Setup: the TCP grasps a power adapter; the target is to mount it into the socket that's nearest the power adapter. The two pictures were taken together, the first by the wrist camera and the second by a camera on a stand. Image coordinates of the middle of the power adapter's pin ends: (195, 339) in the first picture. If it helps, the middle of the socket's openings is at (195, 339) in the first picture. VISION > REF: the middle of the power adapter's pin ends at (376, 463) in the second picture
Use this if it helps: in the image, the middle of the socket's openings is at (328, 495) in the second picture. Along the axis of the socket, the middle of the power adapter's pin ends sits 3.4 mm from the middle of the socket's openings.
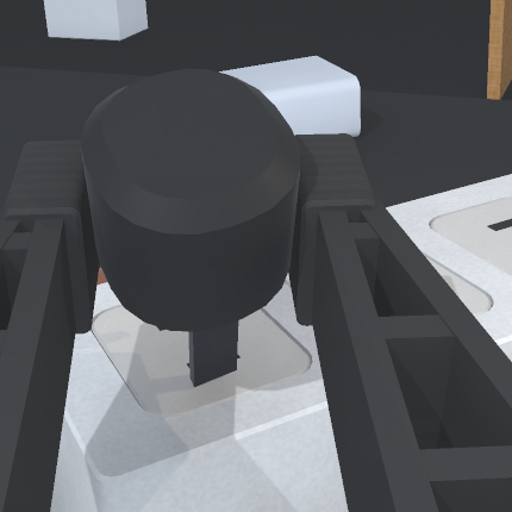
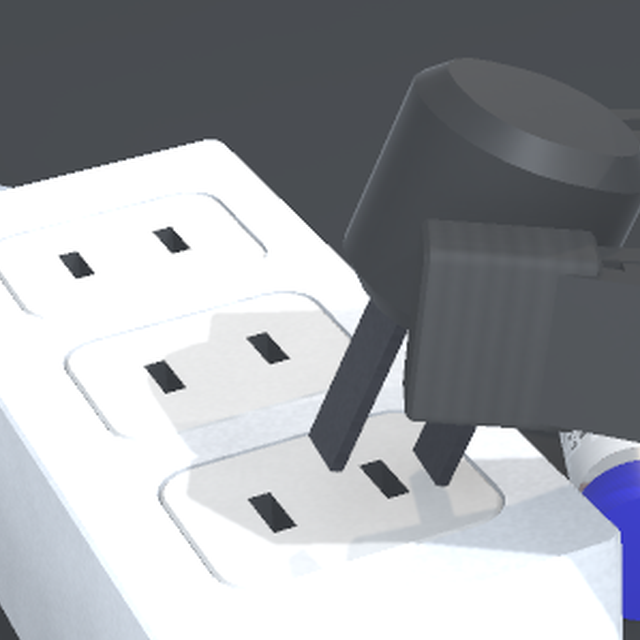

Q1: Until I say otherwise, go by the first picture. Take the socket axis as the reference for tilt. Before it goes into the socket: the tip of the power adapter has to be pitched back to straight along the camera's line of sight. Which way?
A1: Toward the lens
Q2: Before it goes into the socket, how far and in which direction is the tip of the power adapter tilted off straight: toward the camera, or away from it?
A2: 26° away from the camera
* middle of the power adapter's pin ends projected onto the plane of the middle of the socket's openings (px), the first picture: (196, 359)
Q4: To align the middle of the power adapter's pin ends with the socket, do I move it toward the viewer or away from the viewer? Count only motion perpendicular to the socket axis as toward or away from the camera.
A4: away
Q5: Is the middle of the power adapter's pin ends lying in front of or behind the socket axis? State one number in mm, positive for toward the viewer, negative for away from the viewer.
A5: 5.2
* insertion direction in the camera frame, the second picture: [0.09, 0.85, 0.52]
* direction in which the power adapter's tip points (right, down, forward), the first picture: [-0.02, 0.69, 0.72]
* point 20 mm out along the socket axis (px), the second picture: (313, 326)
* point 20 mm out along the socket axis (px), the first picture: (185, 216)
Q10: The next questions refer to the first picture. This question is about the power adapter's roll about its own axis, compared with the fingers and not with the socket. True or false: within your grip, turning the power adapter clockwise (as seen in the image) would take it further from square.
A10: False
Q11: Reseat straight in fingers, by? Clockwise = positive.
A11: +22°
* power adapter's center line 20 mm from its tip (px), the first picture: (192, 252)
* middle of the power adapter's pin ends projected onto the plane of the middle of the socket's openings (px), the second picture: (379, 491)
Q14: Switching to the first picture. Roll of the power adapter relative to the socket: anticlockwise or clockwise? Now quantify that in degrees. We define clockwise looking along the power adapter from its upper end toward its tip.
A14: 1° clockwise
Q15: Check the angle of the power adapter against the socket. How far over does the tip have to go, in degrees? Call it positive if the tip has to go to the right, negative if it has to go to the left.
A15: +2°
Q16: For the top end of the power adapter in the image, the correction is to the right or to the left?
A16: left
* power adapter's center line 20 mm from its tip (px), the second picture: (454, 299)
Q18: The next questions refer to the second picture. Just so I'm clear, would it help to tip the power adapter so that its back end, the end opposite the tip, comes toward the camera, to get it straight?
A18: Yes
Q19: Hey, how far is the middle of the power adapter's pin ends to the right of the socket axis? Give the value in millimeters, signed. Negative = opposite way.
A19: 5.2
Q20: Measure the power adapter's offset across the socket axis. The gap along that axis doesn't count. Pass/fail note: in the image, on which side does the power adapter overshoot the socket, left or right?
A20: Right
